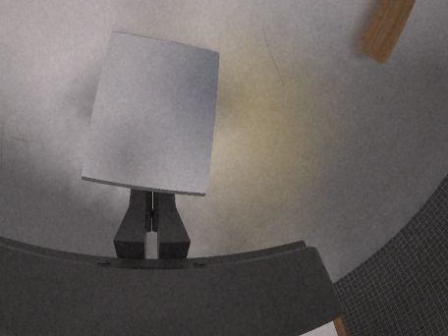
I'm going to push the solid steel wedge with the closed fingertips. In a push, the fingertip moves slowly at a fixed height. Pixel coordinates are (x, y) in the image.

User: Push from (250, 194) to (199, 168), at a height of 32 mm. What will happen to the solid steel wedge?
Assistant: It slides along with almost no turn.
